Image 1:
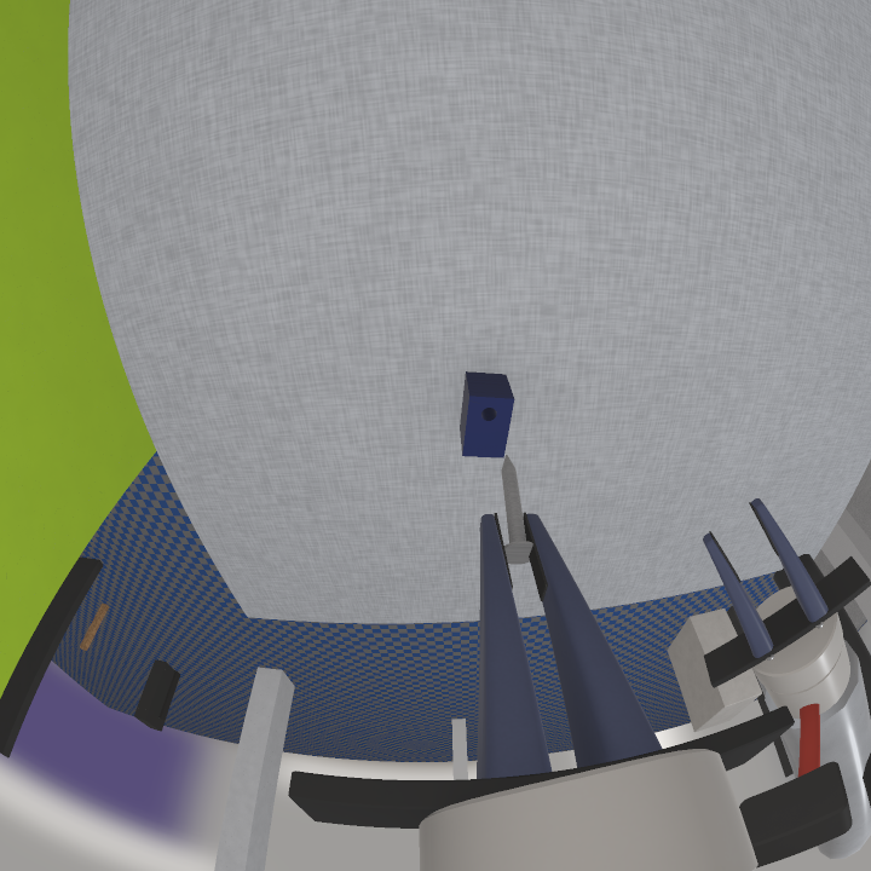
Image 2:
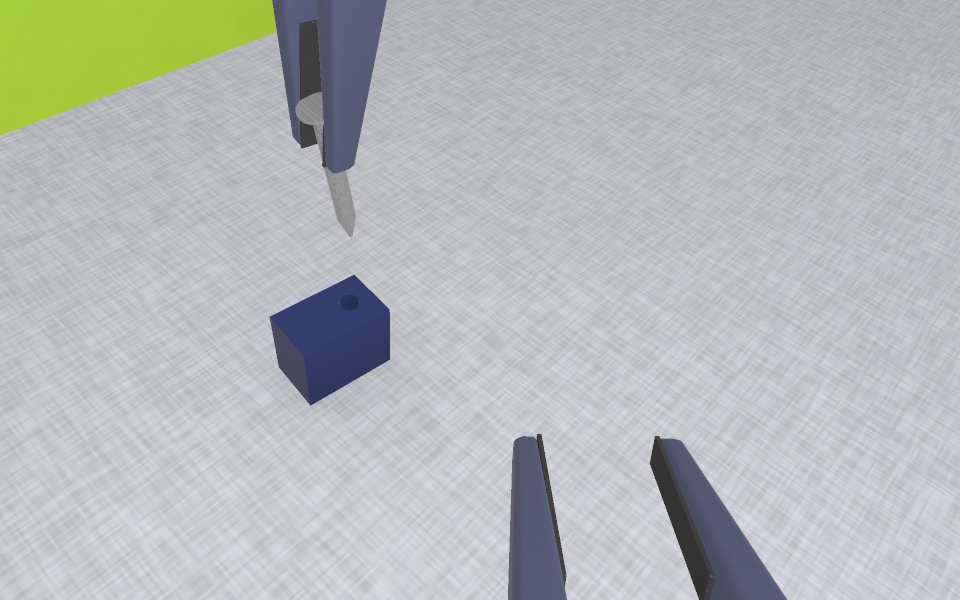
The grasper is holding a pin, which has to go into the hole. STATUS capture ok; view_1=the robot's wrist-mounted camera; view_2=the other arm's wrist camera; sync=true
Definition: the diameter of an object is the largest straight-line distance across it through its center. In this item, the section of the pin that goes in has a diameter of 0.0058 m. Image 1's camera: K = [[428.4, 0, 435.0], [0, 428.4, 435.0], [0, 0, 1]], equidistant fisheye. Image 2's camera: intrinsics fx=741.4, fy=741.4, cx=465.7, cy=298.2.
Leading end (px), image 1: (506, 455)
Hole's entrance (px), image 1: (489, 414)
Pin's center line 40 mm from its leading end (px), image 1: (517, 536)
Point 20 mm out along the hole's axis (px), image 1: (494, 438)
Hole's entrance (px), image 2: (349, 302)
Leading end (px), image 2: (351, 236)
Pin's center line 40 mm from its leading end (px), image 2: (325, 130)
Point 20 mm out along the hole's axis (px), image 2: (346, 259)
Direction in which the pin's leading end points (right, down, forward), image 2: [0.05, 0.64, 0.77]
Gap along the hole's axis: 33 mm
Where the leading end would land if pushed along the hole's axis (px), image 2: (355, 308)
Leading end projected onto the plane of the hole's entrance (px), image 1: (496, 414)
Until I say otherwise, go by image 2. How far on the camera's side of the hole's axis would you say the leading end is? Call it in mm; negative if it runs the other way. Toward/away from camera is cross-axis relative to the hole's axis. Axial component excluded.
3
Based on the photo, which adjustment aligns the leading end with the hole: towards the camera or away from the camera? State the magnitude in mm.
Away, 3 mm
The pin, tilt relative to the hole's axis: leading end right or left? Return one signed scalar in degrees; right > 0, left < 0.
7
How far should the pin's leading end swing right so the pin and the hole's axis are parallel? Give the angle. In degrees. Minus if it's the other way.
-7
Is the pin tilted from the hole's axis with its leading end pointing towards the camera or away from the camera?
Away
